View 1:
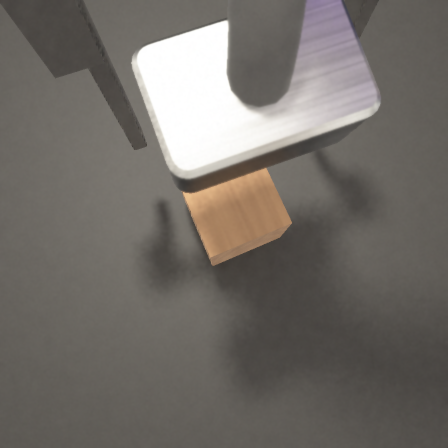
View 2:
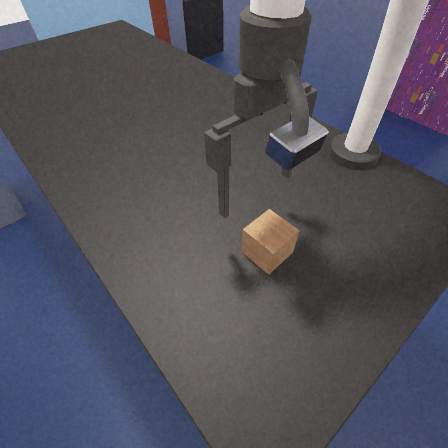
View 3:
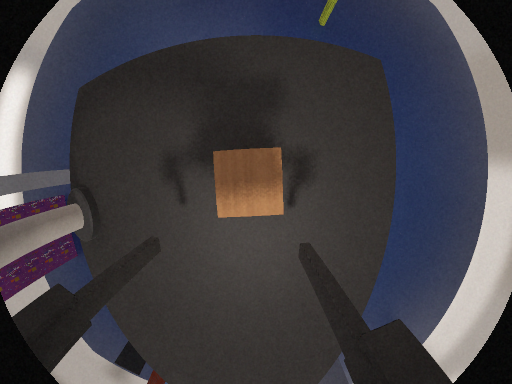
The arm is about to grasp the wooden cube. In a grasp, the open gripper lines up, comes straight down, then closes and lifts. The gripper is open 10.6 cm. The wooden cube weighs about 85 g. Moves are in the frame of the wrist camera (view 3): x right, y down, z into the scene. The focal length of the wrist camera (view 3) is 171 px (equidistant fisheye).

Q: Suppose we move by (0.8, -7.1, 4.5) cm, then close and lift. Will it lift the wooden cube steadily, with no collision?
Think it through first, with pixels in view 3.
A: Open fingertips: (189, 162) and (295, 162)
Their height above the table: 1.8 cm
Way in: clear.
The fingers overlap it by 3.5 cm from their tips.
Width at the pads: 5.2 cm
Once gripped, the pads press on it head-on.
Weight: about 85 g
Center of mass: (249, 180), 1.8 cm horizontally from the middle of where it's gripped
The pads can hold that.
Answer: Yes

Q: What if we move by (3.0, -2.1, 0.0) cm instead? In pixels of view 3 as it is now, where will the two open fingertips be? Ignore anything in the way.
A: (193, 219) and (337, 220)

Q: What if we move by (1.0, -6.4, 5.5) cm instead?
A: (193, 169) and (295, 170)

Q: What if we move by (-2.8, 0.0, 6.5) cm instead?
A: (168, 226) and (258, 231)

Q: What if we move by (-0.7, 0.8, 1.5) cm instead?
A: (163, 246) and (285, 253)
